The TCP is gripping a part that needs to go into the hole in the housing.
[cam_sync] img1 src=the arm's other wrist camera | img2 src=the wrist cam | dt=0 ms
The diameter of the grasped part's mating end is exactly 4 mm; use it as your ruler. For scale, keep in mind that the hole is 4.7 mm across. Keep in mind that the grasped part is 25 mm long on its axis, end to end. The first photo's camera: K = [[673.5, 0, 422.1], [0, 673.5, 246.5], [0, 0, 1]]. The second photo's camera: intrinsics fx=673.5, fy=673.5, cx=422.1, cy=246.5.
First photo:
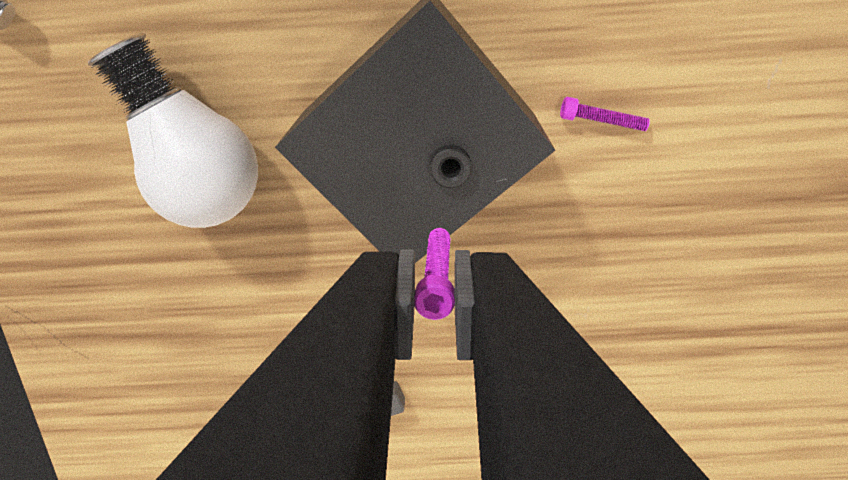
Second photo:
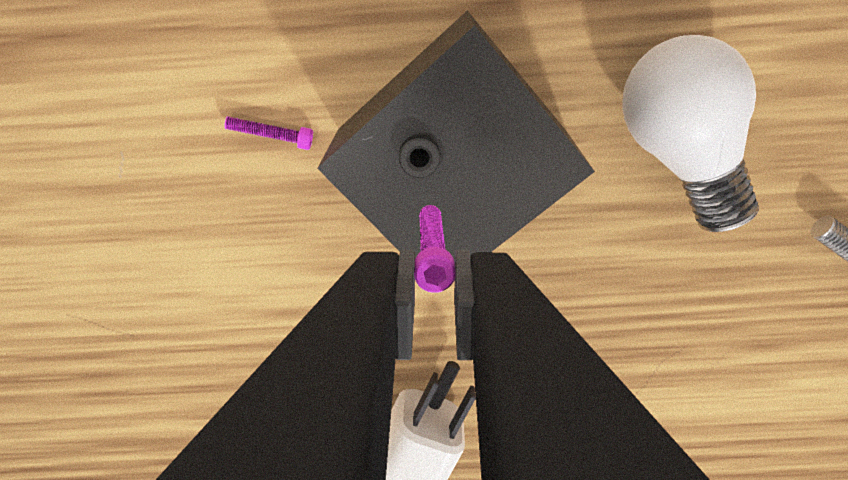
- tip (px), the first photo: (439, 237)
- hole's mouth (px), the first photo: (451, 169)
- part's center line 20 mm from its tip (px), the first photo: (435, 288)
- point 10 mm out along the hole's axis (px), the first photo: (451, 183)
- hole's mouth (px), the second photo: (419, 158)
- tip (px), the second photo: (430, 214)
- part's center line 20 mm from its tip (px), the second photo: (434, 261)
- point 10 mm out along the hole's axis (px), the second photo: (418, 172)
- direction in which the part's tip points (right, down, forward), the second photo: [-0.02, -0.40, 0.91]
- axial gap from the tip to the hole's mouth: 38.2 mm
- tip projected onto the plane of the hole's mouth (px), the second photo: (431, 154)
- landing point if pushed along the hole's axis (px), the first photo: (438, 173)
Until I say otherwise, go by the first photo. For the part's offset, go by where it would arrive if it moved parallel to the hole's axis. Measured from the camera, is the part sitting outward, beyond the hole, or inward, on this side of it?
Outward
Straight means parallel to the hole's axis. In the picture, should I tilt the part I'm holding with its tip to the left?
Yes
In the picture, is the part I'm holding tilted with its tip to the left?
No
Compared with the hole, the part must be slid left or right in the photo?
Right
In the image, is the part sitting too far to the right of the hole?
No
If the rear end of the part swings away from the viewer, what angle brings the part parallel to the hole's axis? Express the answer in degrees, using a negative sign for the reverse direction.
0
